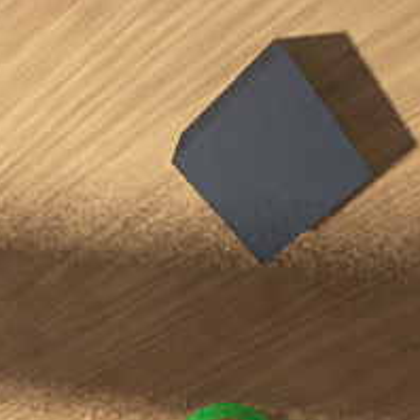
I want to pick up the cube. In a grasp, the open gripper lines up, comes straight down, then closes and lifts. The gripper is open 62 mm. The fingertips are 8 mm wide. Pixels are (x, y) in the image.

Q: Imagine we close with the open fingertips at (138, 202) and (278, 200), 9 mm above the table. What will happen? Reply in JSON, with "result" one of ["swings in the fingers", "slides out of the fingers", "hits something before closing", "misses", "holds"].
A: {"result": "hits something before closing"}
